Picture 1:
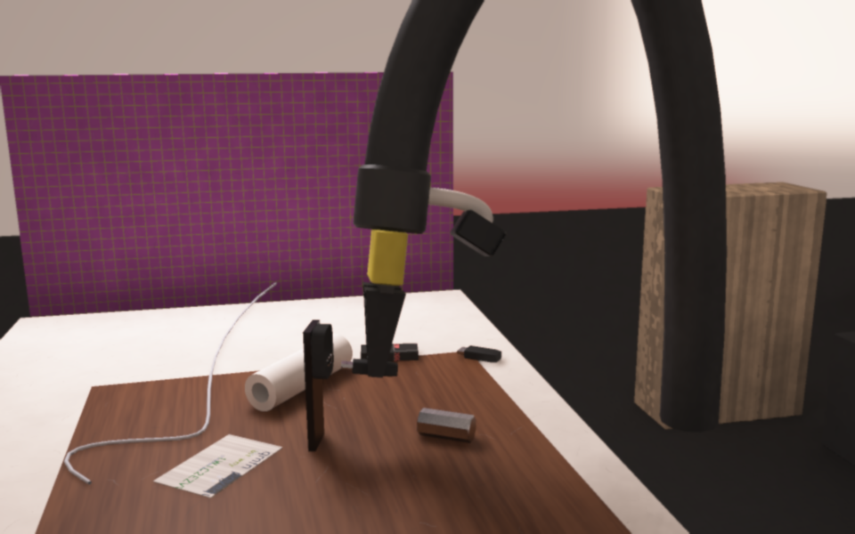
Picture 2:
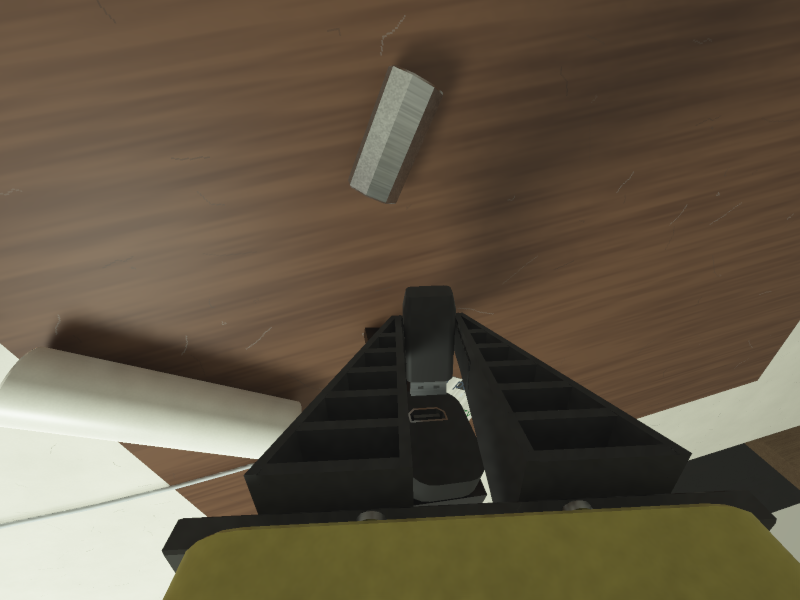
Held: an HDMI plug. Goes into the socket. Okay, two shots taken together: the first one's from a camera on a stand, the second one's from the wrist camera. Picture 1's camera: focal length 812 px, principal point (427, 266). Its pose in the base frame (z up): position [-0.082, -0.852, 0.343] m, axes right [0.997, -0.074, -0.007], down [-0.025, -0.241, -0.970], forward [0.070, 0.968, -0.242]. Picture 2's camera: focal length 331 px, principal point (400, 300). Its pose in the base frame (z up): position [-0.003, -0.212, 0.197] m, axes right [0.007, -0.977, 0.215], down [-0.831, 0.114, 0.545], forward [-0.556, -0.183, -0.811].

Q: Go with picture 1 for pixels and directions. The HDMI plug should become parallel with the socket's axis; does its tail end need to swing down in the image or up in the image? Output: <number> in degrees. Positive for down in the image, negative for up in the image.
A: -3

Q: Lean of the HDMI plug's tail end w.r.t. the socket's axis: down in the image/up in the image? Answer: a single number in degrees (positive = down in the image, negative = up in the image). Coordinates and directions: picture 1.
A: 3

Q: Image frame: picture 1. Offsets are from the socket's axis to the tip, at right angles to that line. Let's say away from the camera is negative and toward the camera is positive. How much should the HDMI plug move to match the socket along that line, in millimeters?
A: +2.0 mm

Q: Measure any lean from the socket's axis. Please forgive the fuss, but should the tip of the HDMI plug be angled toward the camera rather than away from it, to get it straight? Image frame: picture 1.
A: No

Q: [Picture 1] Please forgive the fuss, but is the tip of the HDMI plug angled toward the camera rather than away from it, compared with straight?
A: Yes

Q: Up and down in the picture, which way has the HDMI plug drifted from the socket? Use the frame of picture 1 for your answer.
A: Down

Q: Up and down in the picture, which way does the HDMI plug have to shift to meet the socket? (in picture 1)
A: Up

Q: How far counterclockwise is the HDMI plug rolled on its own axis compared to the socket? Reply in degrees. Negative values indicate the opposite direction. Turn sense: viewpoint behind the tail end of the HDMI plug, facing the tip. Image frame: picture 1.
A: -11
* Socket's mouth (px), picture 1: (329, 360)
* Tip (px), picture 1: (341, 365)
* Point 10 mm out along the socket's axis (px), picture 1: (342, 360)
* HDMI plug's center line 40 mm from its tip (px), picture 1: (391, 369)
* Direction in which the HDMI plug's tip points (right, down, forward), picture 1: [-0.99, -0.10, -0.11]
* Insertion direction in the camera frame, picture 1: [-0.99, -0.02, 0.10]
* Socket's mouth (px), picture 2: (427, 414)
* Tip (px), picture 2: (427, 391)
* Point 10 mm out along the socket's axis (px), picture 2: (432, 397)
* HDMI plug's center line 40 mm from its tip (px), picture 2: (428, 303)
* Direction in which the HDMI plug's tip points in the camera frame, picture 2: [0.03, 0.89, 0.45]
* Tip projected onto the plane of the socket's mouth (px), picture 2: (423, 406)
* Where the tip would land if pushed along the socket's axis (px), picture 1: (330, 364)
